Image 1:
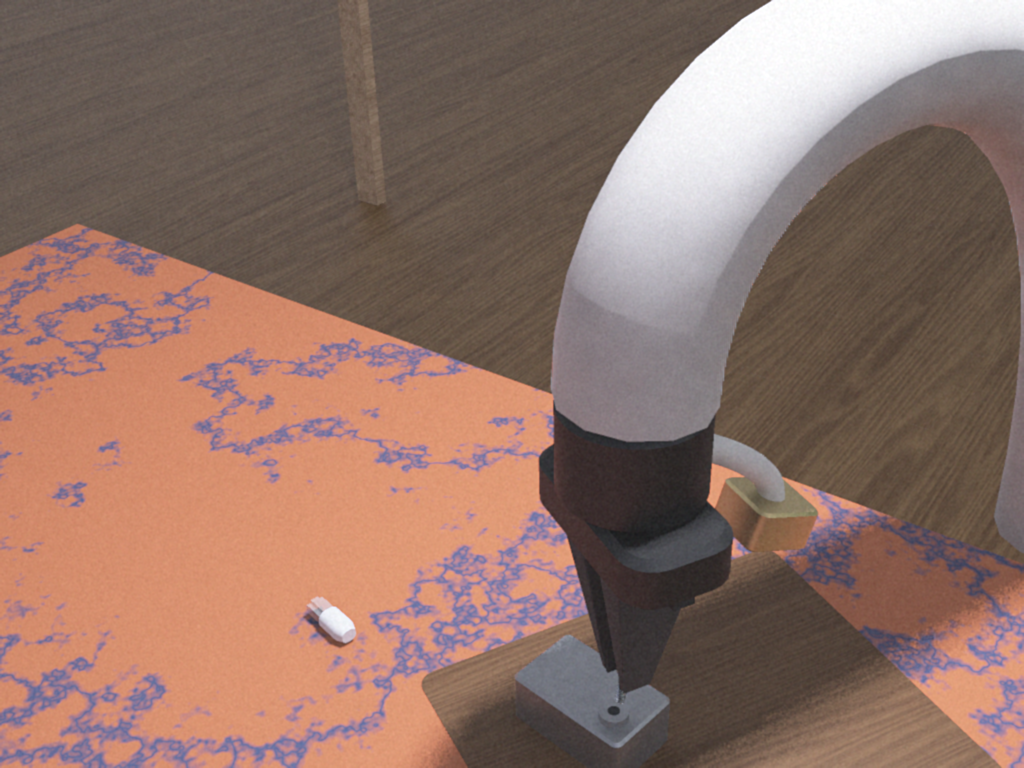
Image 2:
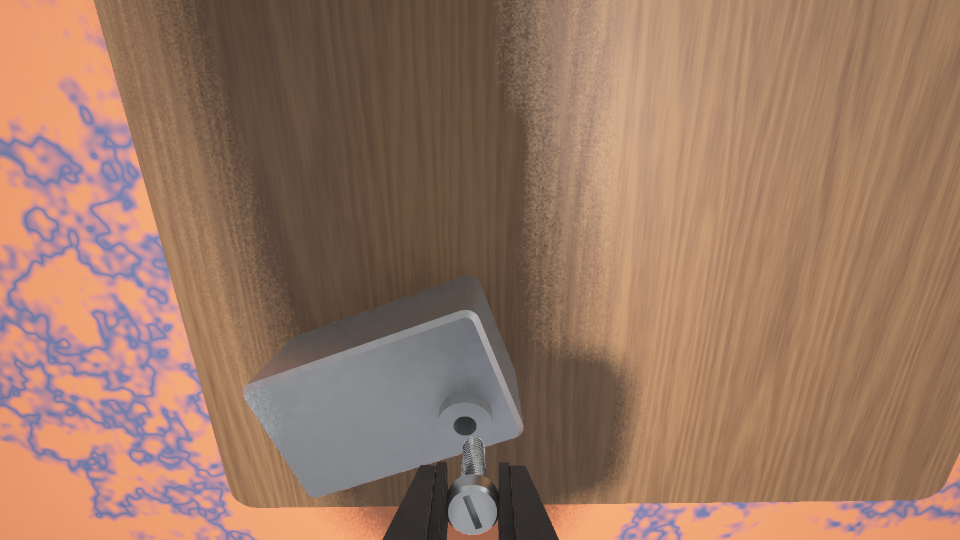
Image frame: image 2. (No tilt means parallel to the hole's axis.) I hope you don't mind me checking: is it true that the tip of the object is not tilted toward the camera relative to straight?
Yes
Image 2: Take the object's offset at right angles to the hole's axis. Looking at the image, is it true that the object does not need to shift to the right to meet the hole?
Yes
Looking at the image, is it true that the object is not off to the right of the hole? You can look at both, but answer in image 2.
No
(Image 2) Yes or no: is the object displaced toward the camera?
Yes
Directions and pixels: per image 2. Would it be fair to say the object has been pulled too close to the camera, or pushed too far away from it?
pulled
